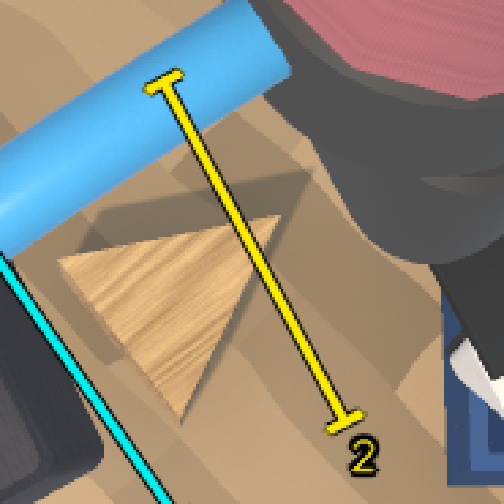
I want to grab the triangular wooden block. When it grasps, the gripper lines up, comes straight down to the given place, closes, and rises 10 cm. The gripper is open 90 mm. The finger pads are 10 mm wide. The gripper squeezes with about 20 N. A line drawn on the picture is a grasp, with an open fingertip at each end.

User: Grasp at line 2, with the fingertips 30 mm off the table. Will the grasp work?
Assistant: No.
